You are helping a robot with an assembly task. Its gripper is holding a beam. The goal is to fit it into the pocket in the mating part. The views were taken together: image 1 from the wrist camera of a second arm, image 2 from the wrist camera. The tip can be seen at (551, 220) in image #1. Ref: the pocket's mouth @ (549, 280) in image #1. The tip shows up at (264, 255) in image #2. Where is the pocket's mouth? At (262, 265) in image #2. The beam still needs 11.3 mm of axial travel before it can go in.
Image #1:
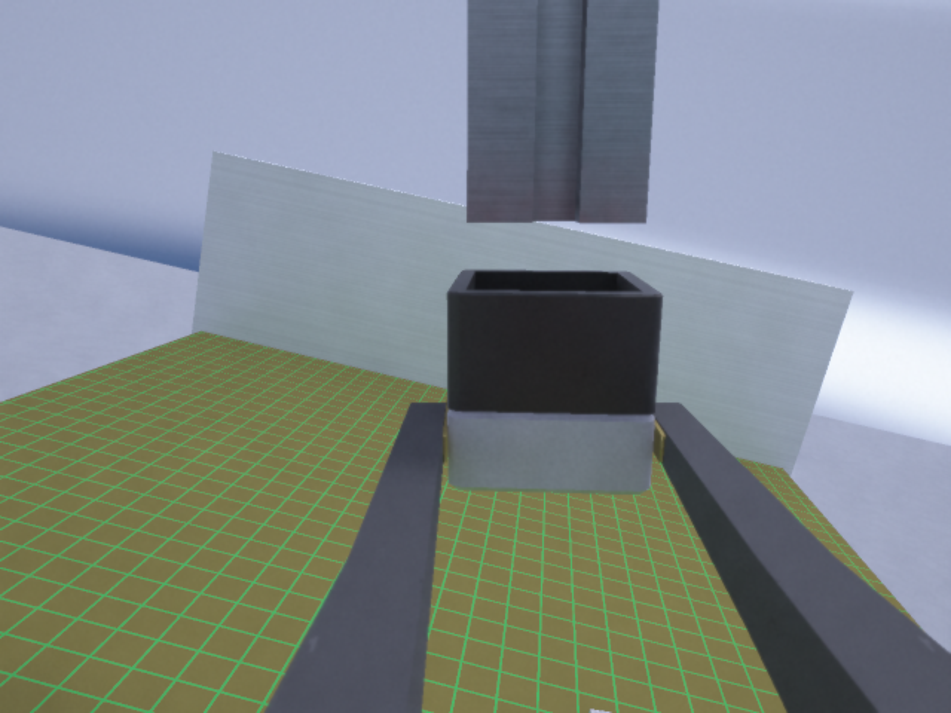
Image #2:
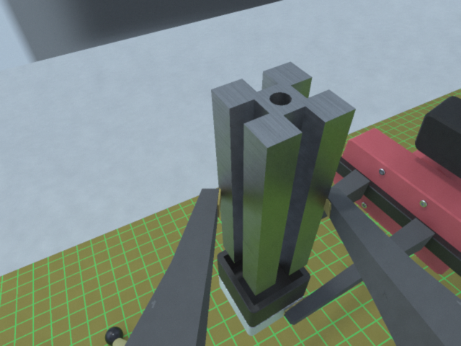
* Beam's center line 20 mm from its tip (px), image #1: (554, 108)
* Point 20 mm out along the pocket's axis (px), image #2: (264, 246)
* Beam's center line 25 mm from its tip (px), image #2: (266, 227)
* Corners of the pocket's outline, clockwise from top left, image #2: (223, 256), (269, 231), (303, 275), (254, 305)
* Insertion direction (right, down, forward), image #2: [0.02, 0.67, 0.74]
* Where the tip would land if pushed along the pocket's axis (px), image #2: (262, 265)
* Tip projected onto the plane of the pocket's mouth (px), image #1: (549, 280)
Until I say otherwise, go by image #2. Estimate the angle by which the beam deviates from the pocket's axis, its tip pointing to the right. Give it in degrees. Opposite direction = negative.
0.4
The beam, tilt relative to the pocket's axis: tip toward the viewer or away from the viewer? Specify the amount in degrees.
0.4° away
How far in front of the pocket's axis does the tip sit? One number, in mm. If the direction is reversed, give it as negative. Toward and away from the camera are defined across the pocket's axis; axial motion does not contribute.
-0.1
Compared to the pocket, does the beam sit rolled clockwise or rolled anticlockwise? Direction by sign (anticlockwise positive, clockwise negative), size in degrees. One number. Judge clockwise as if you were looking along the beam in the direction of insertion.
0.0
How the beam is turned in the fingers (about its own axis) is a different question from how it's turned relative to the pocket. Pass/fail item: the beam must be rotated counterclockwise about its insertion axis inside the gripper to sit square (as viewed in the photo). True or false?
False
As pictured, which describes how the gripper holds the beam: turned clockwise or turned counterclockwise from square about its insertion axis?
It's held turned counterclockwise from square.
